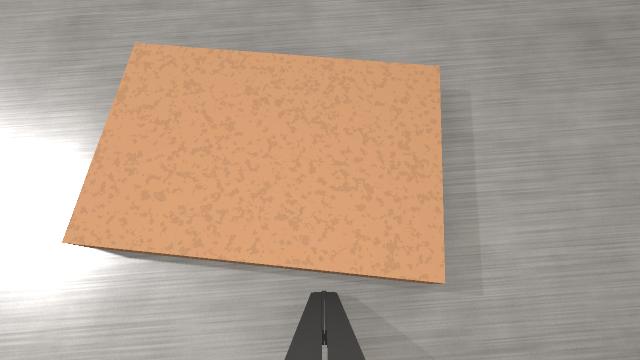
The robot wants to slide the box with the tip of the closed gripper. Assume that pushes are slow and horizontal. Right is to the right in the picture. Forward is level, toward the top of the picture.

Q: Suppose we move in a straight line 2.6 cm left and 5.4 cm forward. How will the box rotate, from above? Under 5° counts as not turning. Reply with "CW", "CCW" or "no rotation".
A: no rotation

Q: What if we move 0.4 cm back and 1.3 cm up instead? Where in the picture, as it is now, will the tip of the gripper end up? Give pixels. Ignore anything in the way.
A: [324, 306]
